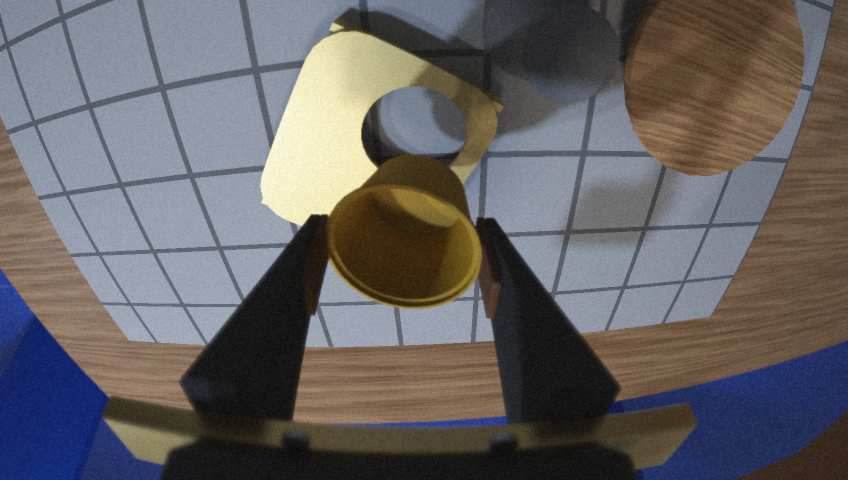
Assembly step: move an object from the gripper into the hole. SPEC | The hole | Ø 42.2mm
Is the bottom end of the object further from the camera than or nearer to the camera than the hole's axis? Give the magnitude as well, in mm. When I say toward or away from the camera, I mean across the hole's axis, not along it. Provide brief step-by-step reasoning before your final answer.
Leading end at (416, 197), hole at (413, 136)
Gap along the axis ≈ 30.1 mm
Pushed straight in, it lands at (415, 156)
Its miss has a component of 20.1 px further from the camera
Scale that way ≈ 2.19 px/mm
Offset = 20.1 / 2.19 = 9.2 mm
So: Further, 9.2 mm
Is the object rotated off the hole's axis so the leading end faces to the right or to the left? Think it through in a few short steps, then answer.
Leading end at (416, 197)
30 mm back along its center line: (401, 253)
If it were straight, that would be at (418, 255)
The difference has a component of 17.1 px to the left
At about 3.39 px/mm, that's 17.1 / 3.39 = 5.0 mm
Its back end leans asin(5.0 / 30) = 10° that way, so its leading end points to the right
So: Right
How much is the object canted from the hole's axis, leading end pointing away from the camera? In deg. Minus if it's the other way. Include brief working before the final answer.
Leading end at (416, 197)
30 mm back along its center line: (401, 253)
If it were straight, that would be at (418, 255)
The difference has a component of 1.7 px nearer to the camera
At about 2.52 px/mm, that's 1.7 / 2.52 = 0.7 mm
Its back end leans asin(0.7 / 30) = 1° that way, so its leading end points further from the camera
So: 1
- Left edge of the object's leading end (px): (369, 194)
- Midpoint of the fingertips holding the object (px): (402, 232)
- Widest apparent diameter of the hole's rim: 106 px
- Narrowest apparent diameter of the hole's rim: 94 px
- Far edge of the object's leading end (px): (417, 236)
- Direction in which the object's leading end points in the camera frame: [0.14, -0.62, 0.77]
